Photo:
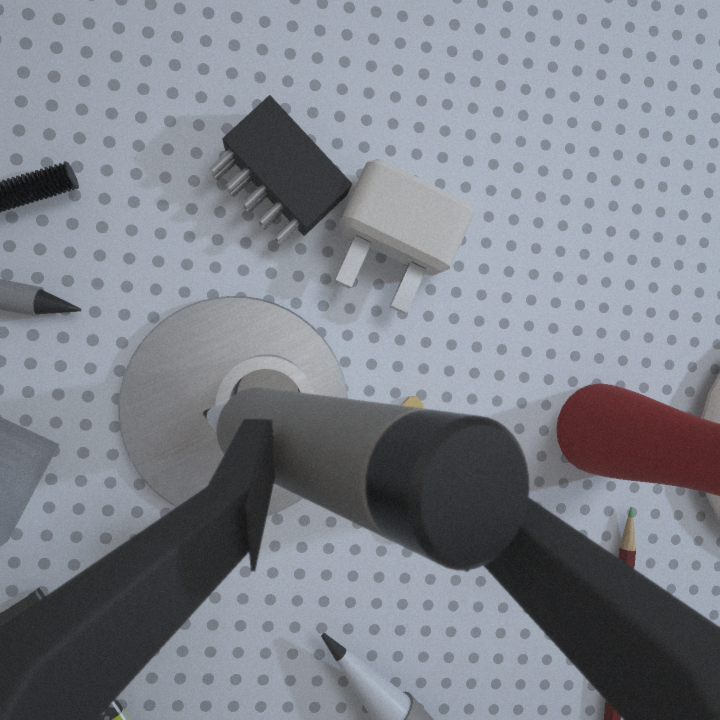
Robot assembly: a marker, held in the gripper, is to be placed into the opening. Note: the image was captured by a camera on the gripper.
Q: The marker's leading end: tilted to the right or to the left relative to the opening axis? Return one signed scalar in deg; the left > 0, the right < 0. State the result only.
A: 22
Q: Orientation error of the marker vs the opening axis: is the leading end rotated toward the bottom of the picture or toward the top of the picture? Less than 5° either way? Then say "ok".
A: ok
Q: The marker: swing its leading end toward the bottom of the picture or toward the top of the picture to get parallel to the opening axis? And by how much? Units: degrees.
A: 1° up
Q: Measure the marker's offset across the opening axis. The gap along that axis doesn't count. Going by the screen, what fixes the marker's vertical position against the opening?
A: Bring it higher
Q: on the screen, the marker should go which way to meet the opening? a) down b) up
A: b
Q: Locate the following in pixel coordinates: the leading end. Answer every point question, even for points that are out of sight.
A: [206, 413]
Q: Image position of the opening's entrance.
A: [266, 405]
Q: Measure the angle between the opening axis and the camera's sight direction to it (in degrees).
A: 6
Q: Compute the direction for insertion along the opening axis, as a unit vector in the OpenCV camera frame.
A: [-0.13, -0.02, 0.99]
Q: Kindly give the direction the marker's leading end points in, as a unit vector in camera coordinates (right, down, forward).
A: [-0.49, -0.01, 0.87]
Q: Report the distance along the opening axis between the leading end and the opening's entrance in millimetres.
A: Unclear from nearly end-on: roughly 9 to 29 mm. A look from the side would help.
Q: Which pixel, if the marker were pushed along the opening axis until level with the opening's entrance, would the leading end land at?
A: [210, 408]
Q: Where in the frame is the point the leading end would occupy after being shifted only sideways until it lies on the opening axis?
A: [265, 409]
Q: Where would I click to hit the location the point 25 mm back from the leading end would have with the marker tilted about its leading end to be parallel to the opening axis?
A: [194, 424]
